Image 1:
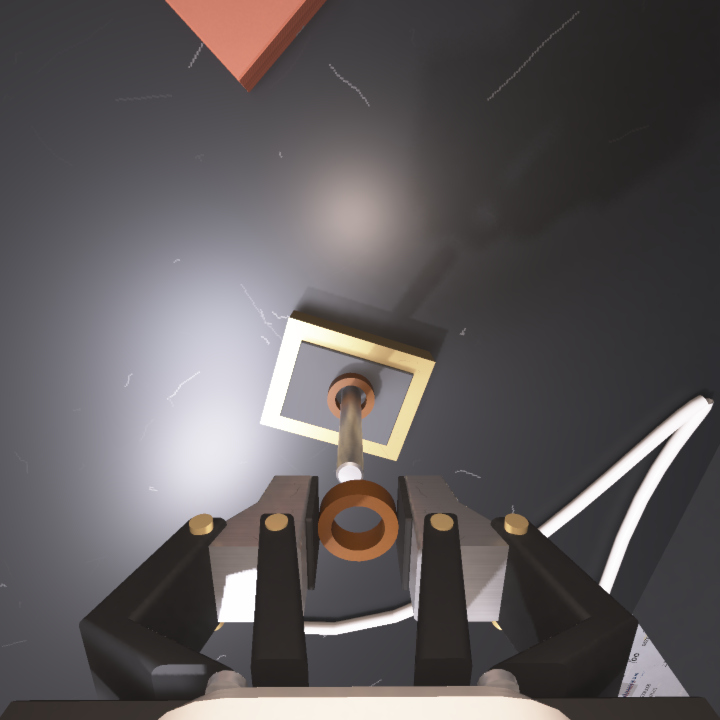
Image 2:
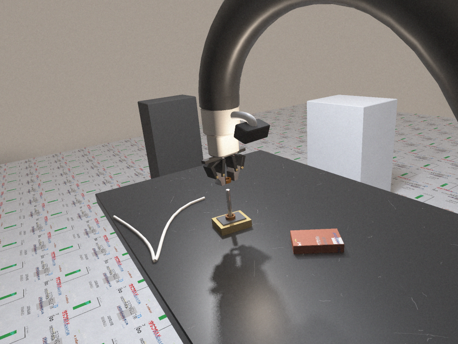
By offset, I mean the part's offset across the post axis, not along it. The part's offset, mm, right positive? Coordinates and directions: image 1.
2 mm
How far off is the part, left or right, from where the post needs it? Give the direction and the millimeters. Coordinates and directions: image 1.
2 mm right
